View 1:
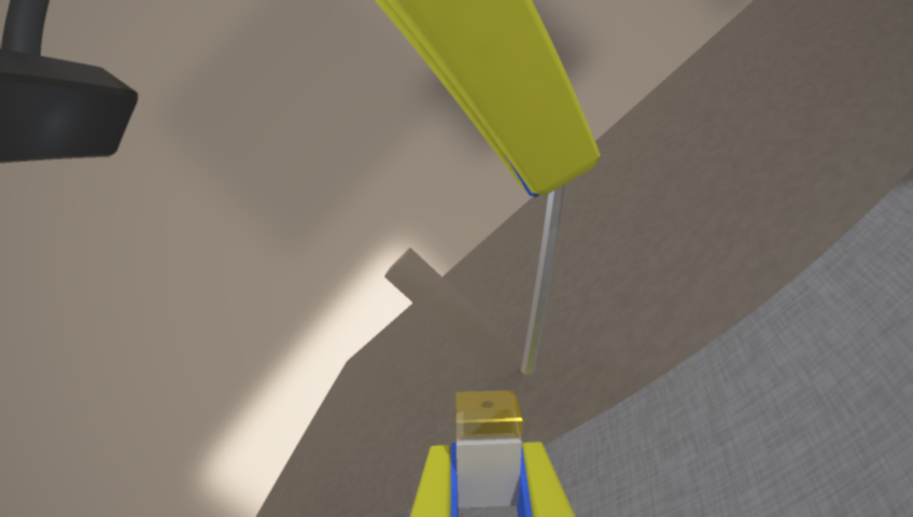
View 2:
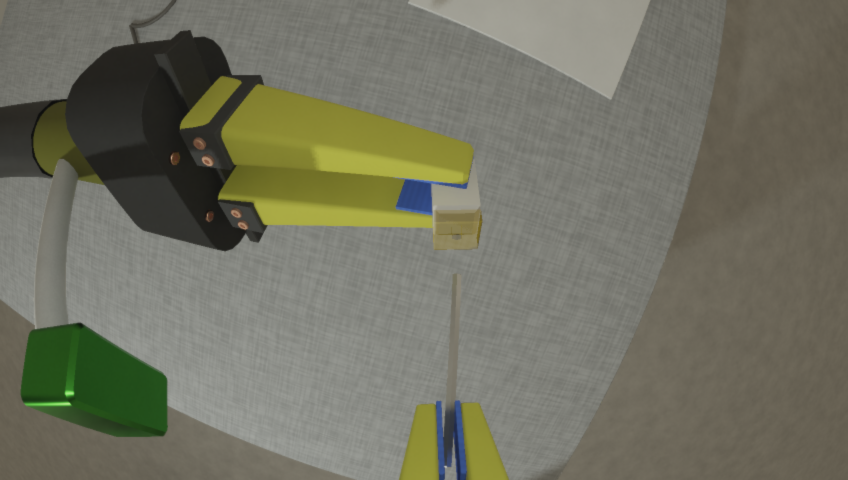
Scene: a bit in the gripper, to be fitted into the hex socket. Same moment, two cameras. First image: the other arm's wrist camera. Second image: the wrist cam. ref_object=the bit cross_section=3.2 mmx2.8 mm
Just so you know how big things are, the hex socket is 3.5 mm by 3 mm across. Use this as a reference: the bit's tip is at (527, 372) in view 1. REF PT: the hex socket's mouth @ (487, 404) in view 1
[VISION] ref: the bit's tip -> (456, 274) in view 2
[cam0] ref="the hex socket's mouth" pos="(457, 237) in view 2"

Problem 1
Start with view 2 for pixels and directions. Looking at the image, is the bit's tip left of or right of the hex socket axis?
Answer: left

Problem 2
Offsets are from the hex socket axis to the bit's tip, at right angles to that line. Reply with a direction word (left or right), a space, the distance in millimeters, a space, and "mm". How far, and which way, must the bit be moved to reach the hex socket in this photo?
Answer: right 0.8 mm

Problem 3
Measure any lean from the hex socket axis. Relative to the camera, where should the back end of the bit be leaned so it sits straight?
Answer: Toward the camera

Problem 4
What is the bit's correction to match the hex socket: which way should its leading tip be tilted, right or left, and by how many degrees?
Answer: Left, 5.6 degrees

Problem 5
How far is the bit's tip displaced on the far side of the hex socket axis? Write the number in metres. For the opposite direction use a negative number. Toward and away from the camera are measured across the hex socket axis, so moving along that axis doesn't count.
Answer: 0.0092

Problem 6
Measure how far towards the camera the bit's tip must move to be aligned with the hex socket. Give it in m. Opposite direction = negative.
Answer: 0.0092
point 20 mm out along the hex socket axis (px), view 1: (487, 325)
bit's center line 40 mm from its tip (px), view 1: (555, 199)
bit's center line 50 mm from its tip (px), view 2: (448, 436)
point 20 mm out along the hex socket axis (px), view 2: (460, 295)
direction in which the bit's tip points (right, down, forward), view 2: [0.07, -0.89, 0.46]
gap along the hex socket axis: 0.0081 m
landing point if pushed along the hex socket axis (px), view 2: (455, 253)
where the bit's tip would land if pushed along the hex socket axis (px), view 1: (526, 402)

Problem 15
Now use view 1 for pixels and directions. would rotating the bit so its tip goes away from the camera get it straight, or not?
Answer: no

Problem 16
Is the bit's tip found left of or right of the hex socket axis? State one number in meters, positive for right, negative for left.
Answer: 0.0092

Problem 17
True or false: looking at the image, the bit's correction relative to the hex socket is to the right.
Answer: False

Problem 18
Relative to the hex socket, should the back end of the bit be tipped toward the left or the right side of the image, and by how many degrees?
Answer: Toward the left side, 7.4 degrees

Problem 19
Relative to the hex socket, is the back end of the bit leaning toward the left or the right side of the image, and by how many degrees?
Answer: Toward the right side, 7.4 degrees
